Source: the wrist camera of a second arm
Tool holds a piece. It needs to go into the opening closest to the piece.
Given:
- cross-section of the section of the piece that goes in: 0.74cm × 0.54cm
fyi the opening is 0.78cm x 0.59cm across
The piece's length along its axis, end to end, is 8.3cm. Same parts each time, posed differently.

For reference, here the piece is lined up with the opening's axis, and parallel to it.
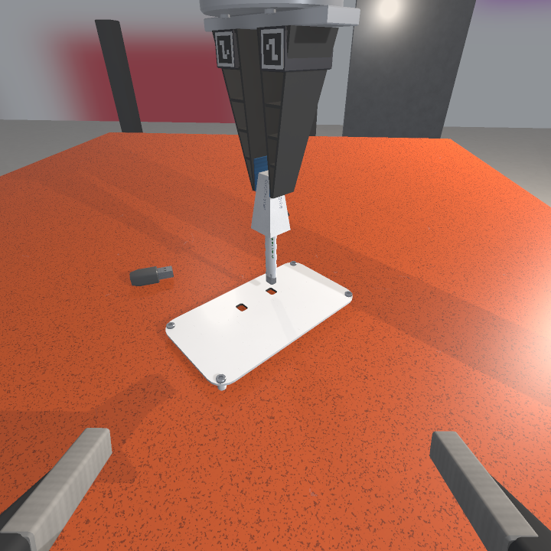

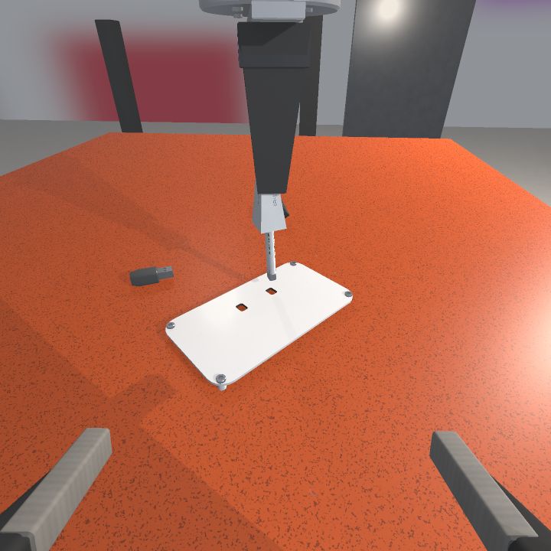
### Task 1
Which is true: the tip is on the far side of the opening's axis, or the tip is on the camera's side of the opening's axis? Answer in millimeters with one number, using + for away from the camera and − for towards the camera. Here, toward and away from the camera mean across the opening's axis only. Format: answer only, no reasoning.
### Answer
+3.4

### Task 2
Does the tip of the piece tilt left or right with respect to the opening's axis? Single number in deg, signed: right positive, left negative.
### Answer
+2
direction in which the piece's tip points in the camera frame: [0.04, 0.83, 0.56]

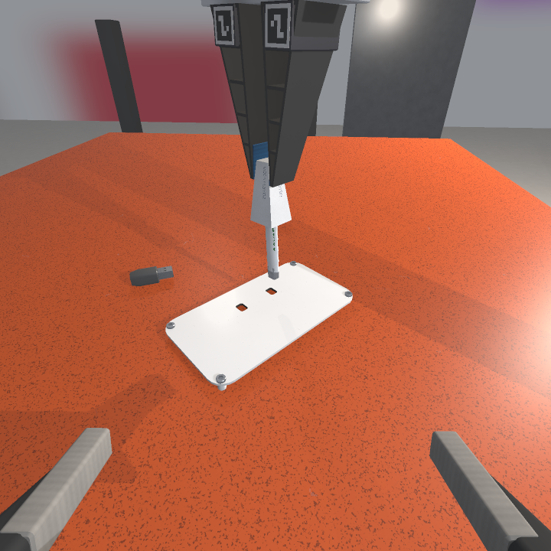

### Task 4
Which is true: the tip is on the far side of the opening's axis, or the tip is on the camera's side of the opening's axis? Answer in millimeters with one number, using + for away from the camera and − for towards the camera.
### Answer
-6.8

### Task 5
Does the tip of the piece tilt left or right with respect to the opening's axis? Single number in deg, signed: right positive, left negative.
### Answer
+2
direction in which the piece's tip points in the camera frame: [0.04, 0.85, 0.53]

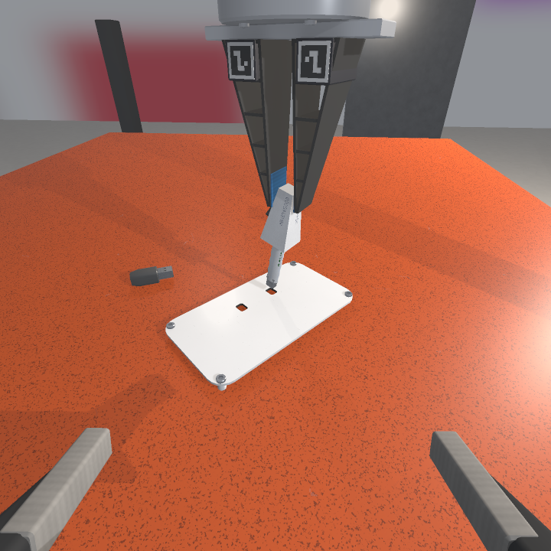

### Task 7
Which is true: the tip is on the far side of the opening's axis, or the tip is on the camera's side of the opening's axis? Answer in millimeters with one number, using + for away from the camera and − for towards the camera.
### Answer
-0.2

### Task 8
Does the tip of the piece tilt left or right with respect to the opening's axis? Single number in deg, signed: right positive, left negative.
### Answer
-8
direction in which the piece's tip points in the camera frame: [-0.15, 0.71, 0.69]
